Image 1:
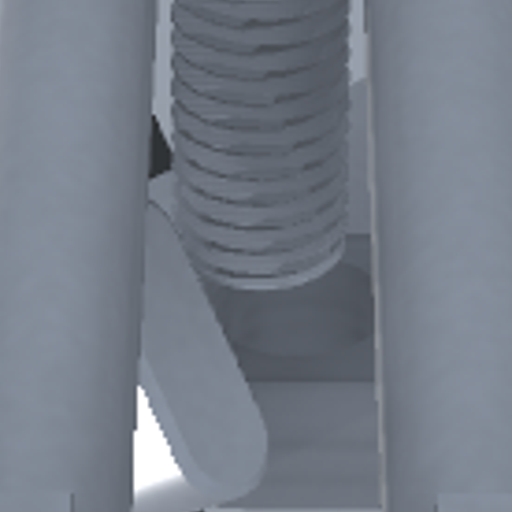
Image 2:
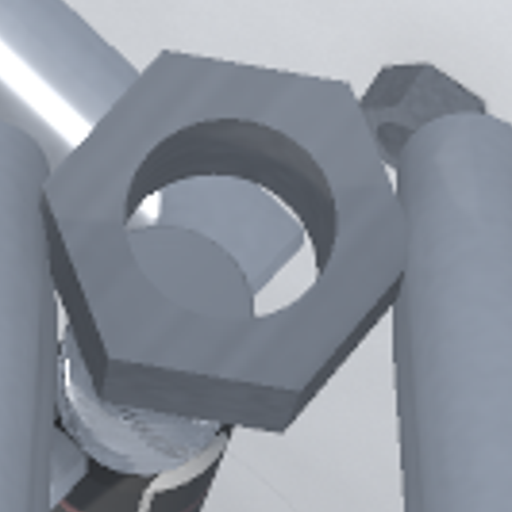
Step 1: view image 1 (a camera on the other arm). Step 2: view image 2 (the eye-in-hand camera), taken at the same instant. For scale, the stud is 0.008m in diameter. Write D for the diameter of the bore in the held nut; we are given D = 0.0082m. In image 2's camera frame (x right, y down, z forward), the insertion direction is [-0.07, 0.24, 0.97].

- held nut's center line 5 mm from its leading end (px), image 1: (303, 394)

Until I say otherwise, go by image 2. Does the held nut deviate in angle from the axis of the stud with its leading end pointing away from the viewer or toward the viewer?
toward
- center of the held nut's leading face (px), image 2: (216, 270)
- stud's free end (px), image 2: (163, 312)

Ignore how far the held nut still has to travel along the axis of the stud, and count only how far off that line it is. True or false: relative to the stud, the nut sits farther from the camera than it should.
True

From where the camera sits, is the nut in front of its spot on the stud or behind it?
behind
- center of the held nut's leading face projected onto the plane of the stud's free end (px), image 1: (301, 234)
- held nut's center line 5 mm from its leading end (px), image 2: (226, 232)
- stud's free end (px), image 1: (260, 244)
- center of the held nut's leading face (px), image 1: (300, 305)
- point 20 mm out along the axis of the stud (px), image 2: (199, 174)
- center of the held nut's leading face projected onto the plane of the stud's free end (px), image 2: (208, 294)
